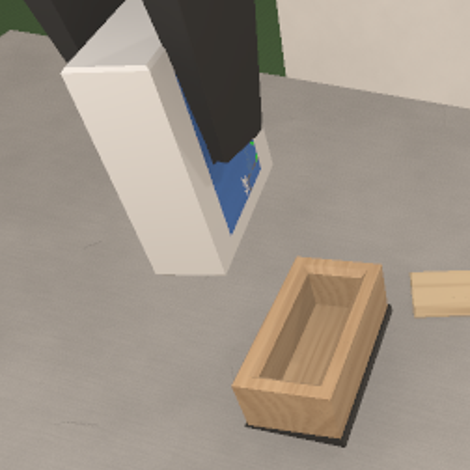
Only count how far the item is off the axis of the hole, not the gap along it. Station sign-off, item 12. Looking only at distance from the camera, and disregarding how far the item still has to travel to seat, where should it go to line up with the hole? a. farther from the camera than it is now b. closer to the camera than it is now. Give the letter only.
a

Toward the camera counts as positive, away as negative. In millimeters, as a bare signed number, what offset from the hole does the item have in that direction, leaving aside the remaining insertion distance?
3.9

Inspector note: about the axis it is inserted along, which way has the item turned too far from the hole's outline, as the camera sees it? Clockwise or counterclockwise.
counterclockwise

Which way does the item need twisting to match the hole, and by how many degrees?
Clockwise, 6°

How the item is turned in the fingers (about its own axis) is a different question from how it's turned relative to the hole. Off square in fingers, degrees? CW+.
-20°

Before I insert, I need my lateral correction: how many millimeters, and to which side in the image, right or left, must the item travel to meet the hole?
15.7 mm, right

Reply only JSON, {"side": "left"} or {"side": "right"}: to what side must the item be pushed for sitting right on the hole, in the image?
{"side": "right"}

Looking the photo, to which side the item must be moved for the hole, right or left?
Right
